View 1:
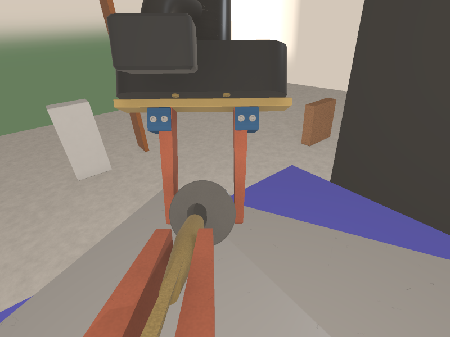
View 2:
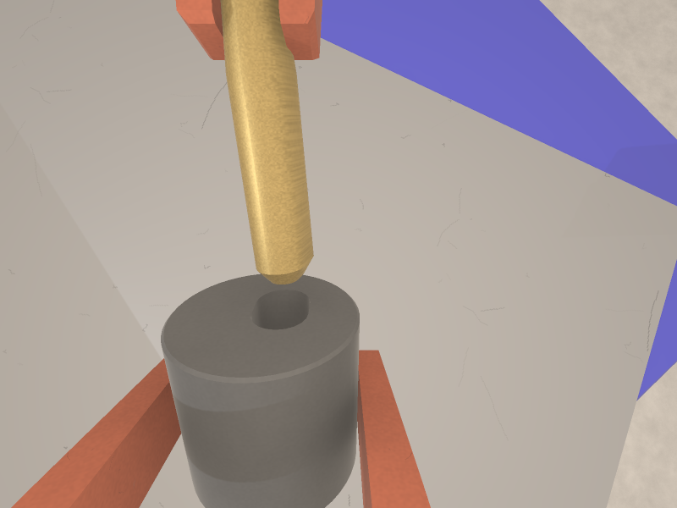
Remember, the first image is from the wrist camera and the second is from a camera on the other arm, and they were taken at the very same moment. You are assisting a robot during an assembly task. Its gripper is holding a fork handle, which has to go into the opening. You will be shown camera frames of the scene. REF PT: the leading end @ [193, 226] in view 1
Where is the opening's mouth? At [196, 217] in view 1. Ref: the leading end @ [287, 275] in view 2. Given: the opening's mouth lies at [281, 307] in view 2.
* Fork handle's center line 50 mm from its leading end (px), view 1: [185, 248]
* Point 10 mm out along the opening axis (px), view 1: [194, 218]
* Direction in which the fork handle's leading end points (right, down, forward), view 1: [-0.06, 0.06, 1.00]
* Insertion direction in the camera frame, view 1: [0.00, 0.09, 1.00]
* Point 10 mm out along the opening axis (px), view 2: [279, 270]
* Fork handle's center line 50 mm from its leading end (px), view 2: [259, 48]
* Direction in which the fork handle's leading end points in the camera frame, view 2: [0.06, 0.94, 0.35]
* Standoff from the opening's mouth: 0.6 cm
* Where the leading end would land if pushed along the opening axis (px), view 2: [289, 297]
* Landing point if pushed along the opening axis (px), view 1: [195, 225]

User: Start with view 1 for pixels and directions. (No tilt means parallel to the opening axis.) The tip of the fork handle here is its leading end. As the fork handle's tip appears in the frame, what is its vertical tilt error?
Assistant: Tip tilted up

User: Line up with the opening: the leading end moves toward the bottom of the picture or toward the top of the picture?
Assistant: Up

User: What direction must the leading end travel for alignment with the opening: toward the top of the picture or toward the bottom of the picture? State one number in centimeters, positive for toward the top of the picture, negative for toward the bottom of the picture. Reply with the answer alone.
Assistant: 0.5

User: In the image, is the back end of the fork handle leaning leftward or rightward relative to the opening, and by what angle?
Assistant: Rightward, 3.7°

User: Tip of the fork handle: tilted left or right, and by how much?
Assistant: Left by 3.7°

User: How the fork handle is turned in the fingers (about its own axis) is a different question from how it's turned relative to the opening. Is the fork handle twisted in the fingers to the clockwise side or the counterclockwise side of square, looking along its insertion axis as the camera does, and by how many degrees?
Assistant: the clockwise side, 17.6 degrees

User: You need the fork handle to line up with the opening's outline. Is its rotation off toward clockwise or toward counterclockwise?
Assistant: It's off toward clockwise.

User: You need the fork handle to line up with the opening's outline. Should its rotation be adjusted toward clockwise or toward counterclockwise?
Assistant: It should be adjusted toward counterclockwise.

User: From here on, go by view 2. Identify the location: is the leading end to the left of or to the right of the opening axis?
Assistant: Right
